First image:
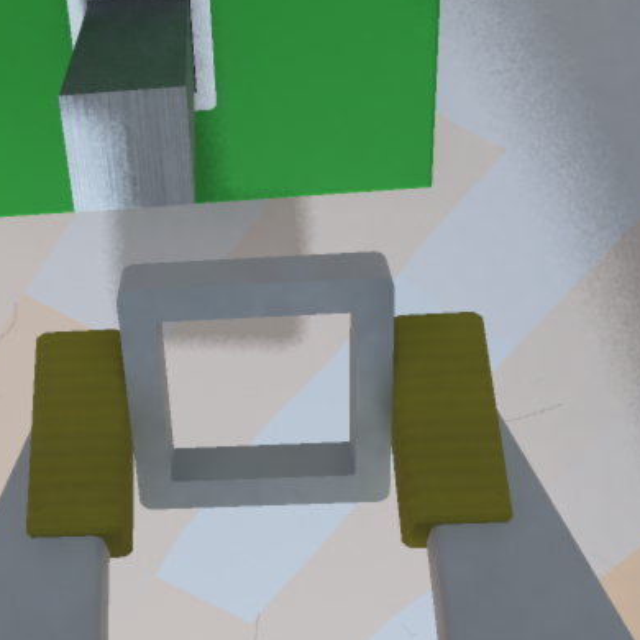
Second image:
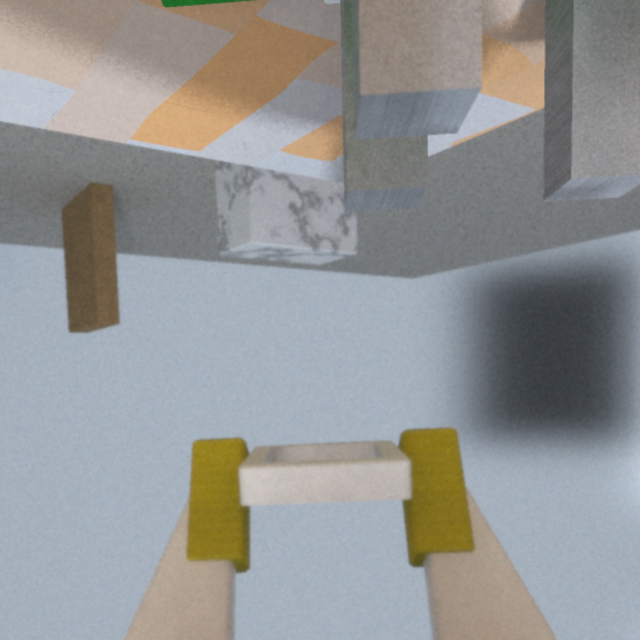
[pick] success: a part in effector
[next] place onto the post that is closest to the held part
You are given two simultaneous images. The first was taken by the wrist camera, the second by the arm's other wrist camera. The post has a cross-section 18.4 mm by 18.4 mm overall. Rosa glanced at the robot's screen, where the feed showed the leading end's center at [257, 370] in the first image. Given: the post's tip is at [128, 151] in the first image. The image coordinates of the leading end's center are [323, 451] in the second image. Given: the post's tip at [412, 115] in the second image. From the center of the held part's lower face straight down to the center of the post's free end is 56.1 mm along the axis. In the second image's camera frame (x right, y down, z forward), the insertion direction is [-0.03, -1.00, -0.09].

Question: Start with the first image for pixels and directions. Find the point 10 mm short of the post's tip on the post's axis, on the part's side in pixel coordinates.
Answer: [124, 177]
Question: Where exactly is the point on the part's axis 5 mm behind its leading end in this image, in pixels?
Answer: [258, 395]
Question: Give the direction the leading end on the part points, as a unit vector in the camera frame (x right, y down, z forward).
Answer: [0.05, -0.50, 0.87]
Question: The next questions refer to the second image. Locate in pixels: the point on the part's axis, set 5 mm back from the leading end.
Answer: [324, 480]
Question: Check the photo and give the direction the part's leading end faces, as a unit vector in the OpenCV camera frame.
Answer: [-0.06, -0.99, -0.12]
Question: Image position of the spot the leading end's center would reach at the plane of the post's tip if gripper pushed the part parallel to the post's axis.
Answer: [315, 113]
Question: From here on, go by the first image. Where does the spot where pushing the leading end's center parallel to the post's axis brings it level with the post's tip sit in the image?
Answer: [238, 166]
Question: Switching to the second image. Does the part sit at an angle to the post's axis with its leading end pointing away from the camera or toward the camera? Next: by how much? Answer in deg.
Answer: Toward, 2°
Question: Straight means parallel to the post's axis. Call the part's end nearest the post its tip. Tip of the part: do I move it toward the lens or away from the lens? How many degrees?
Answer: Away from the lens, 2°
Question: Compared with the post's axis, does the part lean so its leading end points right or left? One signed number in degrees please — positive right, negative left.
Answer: -1
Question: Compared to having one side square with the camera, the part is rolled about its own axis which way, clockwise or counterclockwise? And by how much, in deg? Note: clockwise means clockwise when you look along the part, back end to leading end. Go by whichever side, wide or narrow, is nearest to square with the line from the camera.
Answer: 0°
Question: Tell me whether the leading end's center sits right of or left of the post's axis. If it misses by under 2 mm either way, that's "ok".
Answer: Left
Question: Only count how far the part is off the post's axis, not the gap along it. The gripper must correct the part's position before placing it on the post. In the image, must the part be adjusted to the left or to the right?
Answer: To the right
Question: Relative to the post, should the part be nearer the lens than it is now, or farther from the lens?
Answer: Farther
